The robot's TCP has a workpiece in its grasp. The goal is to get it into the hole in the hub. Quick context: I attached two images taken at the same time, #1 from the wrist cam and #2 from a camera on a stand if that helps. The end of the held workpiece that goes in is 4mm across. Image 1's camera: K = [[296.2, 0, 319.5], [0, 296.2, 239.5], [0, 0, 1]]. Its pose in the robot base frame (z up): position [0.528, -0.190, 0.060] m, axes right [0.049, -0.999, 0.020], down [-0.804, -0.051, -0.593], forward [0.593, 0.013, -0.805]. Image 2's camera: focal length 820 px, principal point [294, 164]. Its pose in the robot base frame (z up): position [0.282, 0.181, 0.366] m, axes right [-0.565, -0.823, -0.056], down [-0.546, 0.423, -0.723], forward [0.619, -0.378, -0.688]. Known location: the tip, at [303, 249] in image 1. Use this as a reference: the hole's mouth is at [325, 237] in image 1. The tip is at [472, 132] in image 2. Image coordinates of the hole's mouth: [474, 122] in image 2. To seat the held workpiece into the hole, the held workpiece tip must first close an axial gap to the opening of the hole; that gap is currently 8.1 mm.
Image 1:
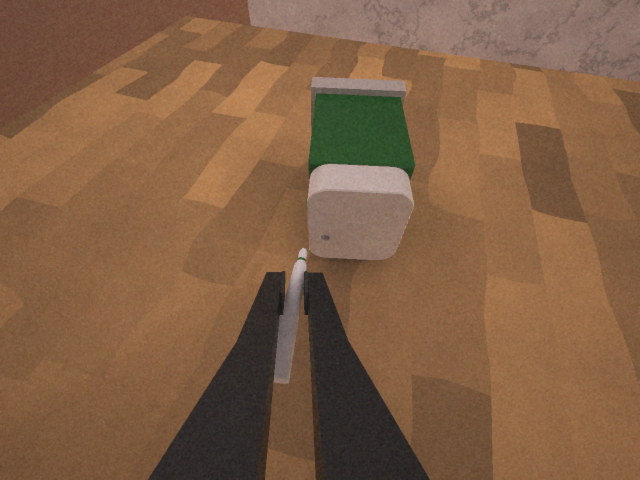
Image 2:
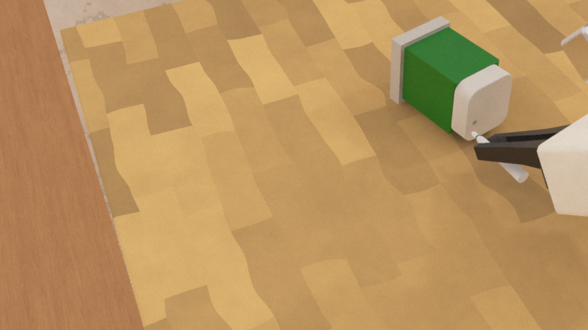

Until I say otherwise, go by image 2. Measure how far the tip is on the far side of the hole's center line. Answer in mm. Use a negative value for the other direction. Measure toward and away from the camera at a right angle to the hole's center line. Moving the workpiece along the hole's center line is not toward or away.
-7.0

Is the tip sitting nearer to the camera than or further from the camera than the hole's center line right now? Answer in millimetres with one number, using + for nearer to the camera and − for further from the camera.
+7.0

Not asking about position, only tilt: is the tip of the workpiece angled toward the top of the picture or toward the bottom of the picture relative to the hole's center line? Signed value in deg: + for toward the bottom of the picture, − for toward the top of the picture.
-4

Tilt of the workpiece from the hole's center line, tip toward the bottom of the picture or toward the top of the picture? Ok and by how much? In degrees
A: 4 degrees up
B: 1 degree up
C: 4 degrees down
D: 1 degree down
A

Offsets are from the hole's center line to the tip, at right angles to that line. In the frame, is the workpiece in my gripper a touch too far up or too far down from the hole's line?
down

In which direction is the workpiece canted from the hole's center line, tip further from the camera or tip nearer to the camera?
Further
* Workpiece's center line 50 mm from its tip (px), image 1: [281, 356]
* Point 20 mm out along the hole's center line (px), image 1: [323, 272]
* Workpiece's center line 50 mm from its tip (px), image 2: [515, 170]
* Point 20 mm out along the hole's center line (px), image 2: [492, 136]
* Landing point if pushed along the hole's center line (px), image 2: [465, 127]
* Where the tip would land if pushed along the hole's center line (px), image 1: [305, 236]
